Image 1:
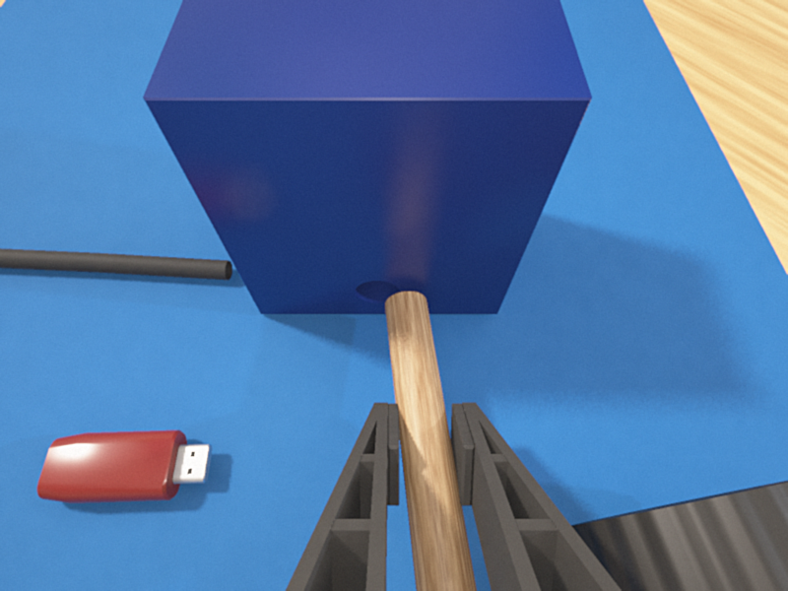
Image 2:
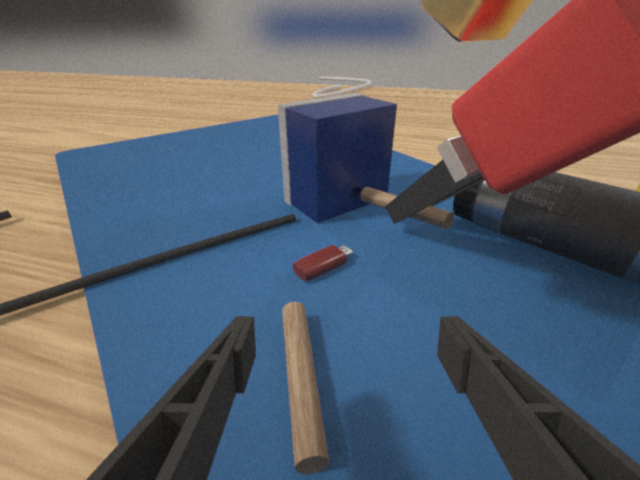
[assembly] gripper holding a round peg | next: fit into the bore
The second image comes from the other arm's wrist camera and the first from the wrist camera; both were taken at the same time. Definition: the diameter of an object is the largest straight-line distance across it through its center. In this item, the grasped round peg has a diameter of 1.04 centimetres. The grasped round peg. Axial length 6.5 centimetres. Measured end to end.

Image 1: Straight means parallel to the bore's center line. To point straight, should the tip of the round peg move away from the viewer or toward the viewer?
toward
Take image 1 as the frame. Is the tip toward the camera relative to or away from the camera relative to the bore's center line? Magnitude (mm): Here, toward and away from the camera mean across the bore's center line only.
away, 1 mm
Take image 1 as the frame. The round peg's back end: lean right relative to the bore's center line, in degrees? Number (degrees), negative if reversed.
6
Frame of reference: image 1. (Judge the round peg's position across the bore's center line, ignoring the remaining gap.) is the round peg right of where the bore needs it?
yes
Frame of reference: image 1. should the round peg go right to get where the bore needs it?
no
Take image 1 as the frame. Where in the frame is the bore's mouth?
(377, 292)
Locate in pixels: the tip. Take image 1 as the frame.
(405, 303)
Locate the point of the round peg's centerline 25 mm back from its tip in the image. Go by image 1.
(419, 398)
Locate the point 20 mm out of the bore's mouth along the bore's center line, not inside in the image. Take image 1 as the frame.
(376, 368)
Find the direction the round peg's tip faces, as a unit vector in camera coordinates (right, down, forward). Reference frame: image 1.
[-0.10, -0.81, 0.58]
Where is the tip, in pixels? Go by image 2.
(365, 194)
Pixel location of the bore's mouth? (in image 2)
(355, 194)
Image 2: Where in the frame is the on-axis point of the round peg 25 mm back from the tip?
(394, 203)
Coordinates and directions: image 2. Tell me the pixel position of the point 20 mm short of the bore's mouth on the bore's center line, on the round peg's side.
(375, 205)
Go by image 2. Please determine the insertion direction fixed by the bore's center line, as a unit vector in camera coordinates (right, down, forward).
[-0.58, -0.43, 0.69]
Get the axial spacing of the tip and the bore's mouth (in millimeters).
3 mm
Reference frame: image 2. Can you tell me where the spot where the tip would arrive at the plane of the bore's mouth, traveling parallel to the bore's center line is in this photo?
(363, 192)
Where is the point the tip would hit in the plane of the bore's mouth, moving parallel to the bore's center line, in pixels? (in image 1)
(405, 294)
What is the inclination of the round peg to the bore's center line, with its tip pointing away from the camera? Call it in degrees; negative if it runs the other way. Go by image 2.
-1
